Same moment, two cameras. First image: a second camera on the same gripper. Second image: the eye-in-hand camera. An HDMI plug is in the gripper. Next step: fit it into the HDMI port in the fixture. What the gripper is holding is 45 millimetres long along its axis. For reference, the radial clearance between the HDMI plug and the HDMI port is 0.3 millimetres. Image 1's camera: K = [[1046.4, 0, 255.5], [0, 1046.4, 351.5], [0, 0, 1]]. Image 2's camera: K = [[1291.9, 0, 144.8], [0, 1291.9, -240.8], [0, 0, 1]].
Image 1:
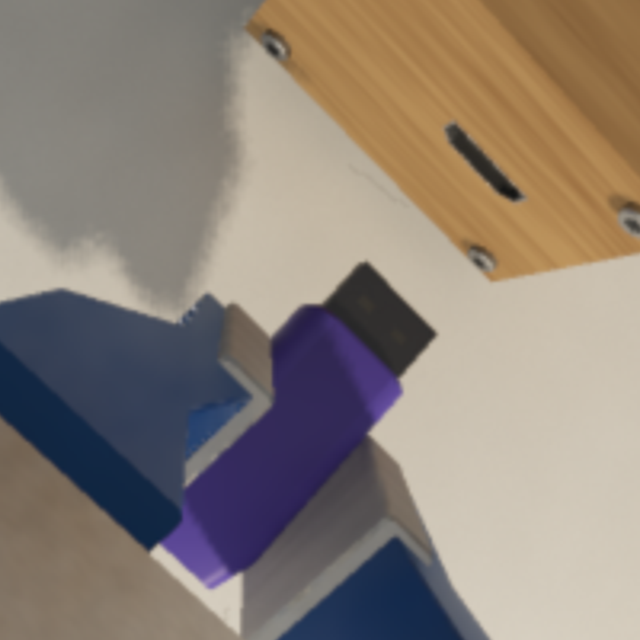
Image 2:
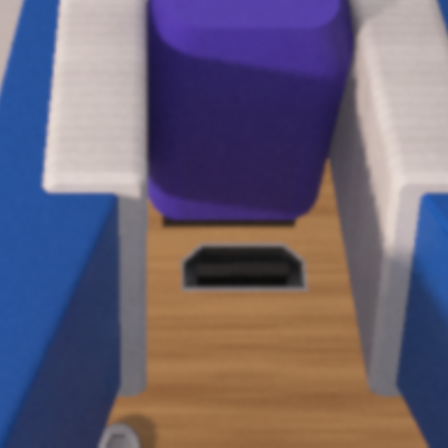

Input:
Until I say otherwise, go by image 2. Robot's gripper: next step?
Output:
Shift the HDMI plug 0.0025 m right and 0.0023 m away from the camera. Then slide it straight in.
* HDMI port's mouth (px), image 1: (482, 164)
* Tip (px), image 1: (396, 298)
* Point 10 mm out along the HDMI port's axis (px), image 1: (438, 214)
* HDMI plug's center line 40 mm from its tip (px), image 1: (195, 523)
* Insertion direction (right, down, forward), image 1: [0.65, -0.73, 0.21]
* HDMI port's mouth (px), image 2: (243, 266)
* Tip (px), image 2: (227, 207)
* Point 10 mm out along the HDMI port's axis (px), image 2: (246, 236)
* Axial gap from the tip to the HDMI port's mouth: 0.0236 m
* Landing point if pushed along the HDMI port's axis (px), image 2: (221, 283)
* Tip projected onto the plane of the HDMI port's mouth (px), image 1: (502, 175)
